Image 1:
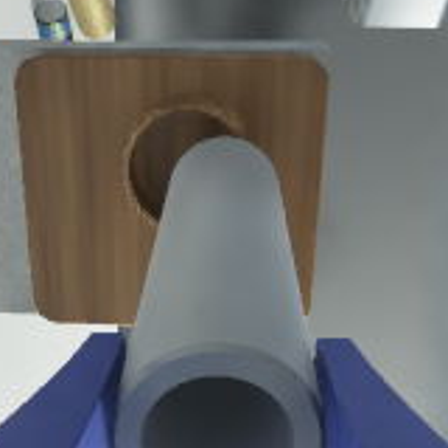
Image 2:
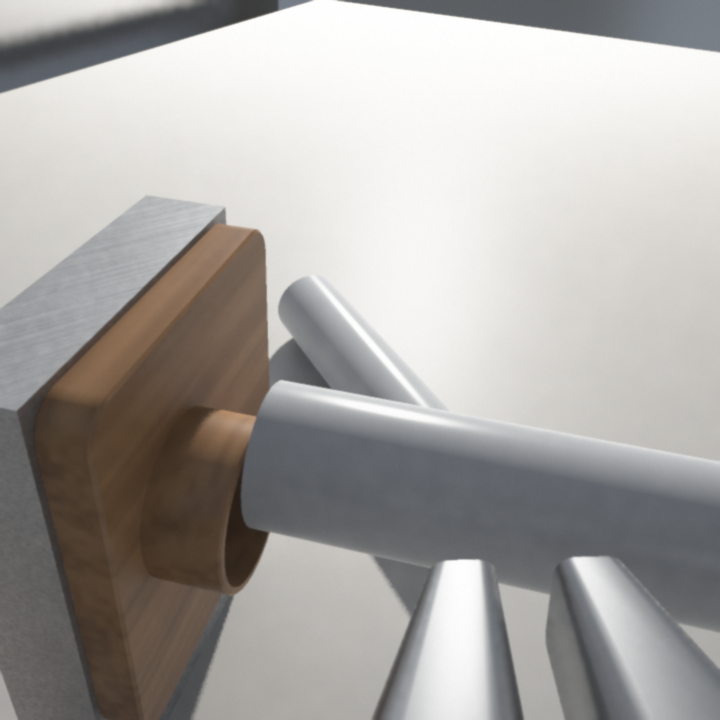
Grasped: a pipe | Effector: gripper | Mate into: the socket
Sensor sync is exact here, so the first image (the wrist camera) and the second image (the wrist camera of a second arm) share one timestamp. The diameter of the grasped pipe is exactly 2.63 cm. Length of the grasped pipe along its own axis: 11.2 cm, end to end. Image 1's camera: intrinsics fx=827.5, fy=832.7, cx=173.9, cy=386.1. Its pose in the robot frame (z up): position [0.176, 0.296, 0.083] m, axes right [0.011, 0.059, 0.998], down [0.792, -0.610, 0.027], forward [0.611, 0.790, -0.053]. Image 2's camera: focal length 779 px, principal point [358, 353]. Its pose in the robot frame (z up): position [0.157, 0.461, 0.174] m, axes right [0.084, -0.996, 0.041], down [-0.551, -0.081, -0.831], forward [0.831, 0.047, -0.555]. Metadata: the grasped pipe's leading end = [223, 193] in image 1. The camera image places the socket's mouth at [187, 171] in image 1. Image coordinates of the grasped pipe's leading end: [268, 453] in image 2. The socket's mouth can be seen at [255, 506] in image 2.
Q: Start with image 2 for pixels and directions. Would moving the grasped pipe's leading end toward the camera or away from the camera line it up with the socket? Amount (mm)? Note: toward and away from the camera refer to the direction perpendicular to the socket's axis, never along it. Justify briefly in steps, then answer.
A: Image 2: tip at [268, 453], socket at [255, 506]
Image 1: tip at [223, 193], socket at [187, 171]
Let g be the gap along the axis, d the offset away from image 2's camera, and s the offset downward in image 2
s ≈ -9.6 mm
In image 2 it looks 0.1 mm out along the axis: 0.96 g + 0.27 d + 0.01 s = 0.1
In image 1 it looks 3.3 mm out along the axis: 0.24 g + 0.8 d - 0.55 s = 3.3
Solving: g = 1.0 mm, d = -2.8 mm
So: Away, 2.8 mm
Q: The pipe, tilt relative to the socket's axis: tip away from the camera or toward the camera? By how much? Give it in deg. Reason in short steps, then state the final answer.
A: Tip at [268, 453]
50 mm back along its center line: [555, 512]
If it were straight, that would be at [555, 512]
The difference has a component of 0.0 px away from the camera
At about 0.61 px/mm, that's 0.0 / 0.61 = 0.0 mm
Its rear end leans asin(0.0 / 50) = 0° that way
So: 0 deg
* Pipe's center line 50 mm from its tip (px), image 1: [221, 265]
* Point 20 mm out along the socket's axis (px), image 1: [183, 194]
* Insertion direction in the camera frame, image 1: [0.06, -0.47, 0.88]
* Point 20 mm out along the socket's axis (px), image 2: [364, 530]
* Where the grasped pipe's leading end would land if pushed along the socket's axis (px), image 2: [263, 452]
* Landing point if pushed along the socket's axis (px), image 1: [223, 191]
